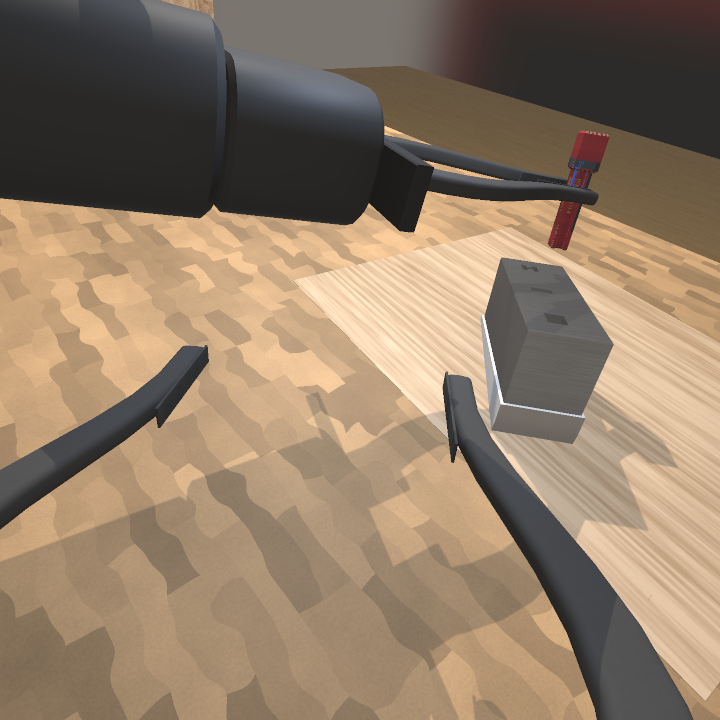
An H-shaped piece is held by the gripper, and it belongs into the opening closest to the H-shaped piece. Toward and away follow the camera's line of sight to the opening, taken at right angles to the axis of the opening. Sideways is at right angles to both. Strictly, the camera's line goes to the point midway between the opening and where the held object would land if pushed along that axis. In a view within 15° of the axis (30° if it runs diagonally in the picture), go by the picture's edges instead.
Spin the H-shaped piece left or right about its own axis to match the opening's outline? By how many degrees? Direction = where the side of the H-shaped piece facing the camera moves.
Unclear from this view: somewhere between 7.0 deg left and 21.0 deg right. I'd look again from closer, or from another side.
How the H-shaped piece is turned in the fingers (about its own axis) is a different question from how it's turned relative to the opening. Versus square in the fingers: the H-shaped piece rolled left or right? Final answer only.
left
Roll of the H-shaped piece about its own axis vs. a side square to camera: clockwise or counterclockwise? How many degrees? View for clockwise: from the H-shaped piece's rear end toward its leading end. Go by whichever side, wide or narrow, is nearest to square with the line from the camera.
Unclear from this view: probably between 2.0 deg counterclockwise and 31.0 deg counterclockwise. I'd look again from closer, or from another side.
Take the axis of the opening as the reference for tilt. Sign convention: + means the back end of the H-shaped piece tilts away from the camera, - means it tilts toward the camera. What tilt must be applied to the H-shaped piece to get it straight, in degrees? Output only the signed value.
-4.8
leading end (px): [556, 247]
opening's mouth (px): [530, 267]
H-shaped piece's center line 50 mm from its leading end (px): [590, 145]
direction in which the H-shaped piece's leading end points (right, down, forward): [-0.14, 0.88, 0.45]
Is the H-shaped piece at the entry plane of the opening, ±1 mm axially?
no
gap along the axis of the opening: 12.9 mm
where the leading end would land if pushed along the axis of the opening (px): [548, 270]
